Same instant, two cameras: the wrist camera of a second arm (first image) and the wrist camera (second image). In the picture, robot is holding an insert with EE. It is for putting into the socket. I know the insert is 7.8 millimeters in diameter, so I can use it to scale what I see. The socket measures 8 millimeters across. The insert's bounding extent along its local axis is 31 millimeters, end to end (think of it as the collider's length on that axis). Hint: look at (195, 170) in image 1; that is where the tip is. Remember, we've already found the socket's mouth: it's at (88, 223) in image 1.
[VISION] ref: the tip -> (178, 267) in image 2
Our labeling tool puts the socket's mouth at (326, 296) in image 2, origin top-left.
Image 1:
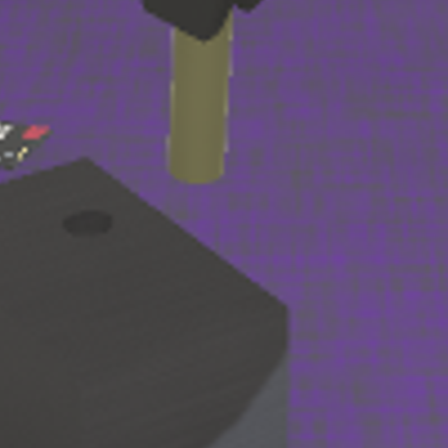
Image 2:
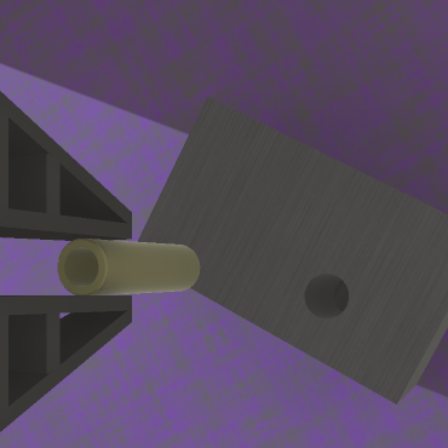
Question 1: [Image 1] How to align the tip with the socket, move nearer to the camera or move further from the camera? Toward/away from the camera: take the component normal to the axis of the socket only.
further
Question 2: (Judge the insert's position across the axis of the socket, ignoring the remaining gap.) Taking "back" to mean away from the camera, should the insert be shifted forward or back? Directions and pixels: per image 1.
back
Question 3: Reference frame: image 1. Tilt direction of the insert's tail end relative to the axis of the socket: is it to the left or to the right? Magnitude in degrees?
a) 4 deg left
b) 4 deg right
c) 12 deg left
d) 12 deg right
b
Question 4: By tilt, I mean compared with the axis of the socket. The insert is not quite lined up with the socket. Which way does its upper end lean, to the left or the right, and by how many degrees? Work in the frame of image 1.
To the right, 4°
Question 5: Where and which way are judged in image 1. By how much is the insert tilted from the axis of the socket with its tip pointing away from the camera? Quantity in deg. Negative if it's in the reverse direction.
1
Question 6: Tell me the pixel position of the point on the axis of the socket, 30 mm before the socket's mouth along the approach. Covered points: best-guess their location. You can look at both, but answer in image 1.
(77, 37)
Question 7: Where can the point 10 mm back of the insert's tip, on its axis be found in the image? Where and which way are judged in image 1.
(199, 104)
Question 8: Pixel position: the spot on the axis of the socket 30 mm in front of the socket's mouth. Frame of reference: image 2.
(284, 297)
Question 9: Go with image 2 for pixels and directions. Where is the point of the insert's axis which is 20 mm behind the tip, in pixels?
(120, 267)
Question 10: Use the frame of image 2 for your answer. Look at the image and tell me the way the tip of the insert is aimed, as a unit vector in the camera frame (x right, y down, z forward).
[0.35, -0.02, 0.94]
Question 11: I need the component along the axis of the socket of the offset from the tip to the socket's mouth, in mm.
16
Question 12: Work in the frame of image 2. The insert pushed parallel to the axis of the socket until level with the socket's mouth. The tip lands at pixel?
(210, 270)
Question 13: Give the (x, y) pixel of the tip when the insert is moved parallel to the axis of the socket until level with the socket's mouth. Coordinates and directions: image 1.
(198, 270)
